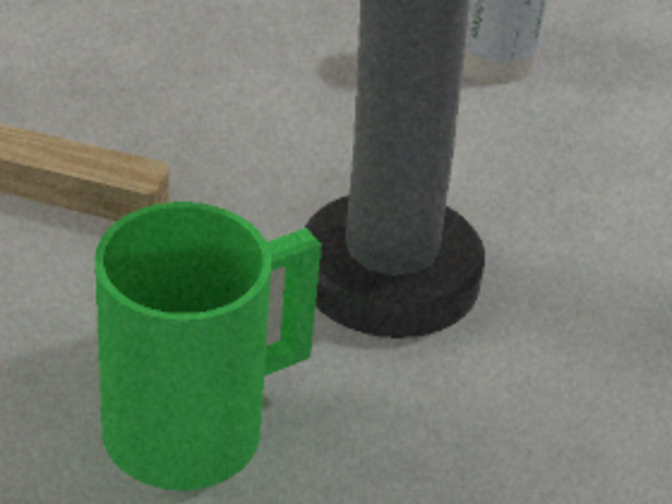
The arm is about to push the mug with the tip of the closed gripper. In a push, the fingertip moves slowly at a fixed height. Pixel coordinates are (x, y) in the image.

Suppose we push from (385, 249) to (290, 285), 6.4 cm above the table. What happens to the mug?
It slides along with almost no turn.
